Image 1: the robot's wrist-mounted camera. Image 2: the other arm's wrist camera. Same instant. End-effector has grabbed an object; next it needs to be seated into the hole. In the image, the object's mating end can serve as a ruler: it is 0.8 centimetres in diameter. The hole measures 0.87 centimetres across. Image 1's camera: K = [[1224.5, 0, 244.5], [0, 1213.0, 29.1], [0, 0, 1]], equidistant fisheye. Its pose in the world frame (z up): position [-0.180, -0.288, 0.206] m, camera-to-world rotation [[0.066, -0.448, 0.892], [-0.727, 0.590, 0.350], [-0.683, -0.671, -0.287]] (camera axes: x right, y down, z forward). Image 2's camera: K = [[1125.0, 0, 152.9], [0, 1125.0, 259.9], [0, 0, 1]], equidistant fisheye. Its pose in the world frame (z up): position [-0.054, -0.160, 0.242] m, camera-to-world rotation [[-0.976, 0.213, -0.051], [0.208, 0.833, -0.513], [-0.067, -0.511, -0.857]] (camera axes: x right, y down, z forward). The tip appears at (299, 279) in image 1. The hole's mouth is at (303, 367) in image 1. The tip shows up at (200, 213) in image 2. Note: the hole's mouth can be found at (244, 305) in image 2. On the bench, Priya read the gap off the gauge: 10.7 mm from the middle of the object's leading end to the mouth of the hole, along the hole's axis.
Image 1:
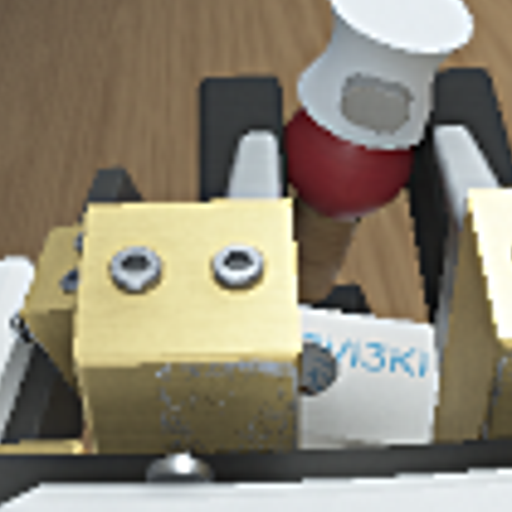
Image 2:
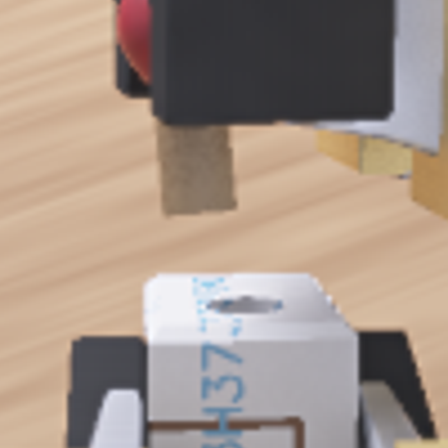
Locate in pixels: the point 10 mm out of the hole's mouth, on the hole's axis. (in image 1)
(311, 316)

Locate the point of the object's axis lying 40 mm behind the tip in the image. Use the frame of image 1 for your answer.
(400, 7)

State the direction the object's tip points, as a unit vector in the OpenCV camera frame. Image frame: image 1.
[-0.22, 0.80, 0.56]

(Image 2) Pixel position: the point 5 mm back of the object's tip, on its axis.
(196, 167)

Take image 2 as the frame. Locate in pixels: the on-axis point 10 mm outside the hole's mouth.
(244, 216)

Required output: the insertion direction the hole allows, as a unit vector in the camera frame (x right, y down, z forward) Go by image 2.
[0.02, 0.98, 0.19]

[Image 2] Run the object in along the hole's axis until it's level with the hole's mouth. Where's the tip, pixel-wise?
(201, 310)

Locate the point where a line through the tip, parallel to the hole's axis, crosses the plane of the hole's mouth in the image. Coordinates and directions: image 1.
(292, 334)

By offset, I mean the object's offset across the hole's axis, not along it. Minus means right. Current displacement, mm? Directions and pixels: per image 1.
2 mm

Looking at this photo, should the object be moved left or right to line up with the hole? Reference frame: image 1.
It should be moved right.

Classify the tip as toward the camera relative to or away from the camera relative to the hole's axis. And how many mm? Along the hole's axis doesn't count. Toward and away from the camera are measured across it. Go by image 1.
away, 5 mm

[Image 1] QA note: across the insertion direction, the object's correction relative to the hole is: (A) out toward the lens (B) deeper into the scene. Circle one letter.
A

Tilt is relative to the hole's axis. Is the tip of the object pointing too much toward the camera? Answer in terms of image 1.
Yes

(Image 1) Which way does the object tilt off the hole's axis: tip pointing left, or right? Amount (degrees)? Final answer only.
left, 8.9°

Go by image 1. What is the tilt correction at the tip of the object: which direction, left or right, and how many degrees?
Right, 8.9°
